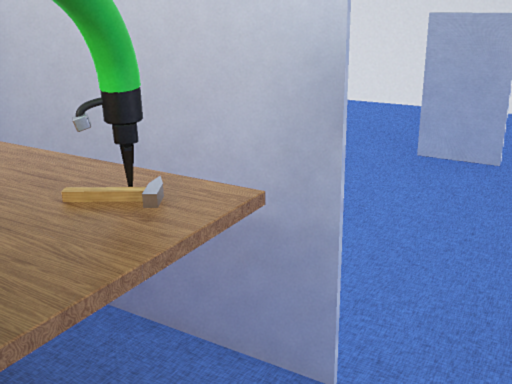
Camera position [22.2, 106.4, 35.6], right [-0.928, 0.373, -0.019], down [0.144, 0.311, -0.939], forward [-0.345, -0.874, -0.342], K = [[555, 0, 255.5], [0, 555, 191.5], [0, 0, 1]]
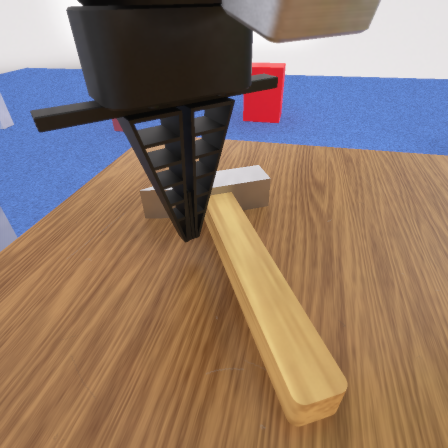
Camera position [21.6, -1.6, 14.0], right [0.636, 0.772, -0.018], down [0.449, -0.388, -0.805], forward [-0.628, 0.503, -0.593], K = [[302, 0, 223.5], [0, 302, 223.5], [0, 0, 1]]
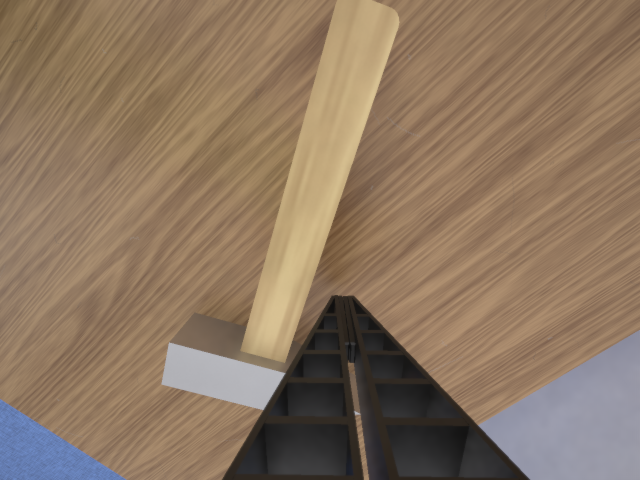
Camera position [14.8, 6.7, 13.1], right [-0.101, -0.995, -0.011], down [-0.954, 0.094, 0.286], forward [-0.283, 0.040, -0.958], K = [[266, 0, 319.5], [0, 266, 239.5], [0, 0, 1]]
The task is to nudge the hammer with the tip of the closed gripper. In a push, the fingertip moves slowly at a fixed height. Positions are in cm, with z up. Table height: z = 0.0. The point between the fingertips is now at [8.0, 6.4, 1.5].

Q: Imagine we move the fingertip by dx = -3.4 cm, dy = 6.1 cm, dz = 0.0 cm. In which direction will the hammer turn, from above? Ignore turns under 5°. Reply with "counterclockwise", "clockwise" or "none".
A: counterclockwise

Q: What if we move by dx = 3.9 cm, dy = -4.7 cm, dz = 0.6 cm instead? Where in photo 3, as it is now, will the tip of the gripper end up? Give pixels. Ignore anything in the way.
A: [448, 220]

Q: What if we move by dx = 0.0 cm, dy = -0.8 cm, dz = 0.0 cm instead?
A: [359, 302]
